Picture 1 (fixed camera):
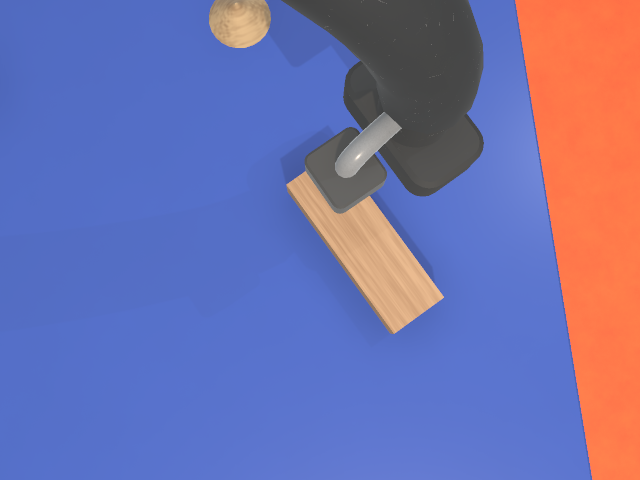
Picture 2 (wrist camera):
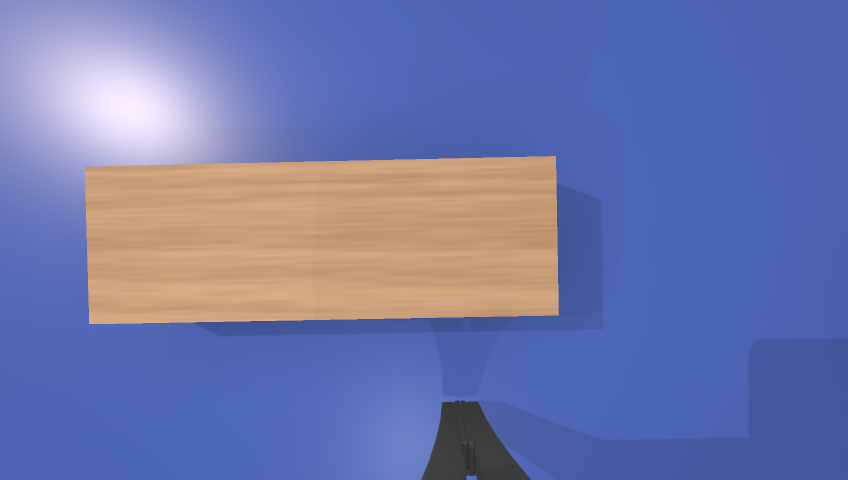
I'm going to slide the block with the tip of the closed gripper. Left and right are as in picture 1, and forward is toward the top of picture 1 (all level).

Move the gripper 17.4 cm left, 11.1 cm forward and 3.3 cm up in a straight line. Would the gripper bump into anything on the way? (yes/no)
no
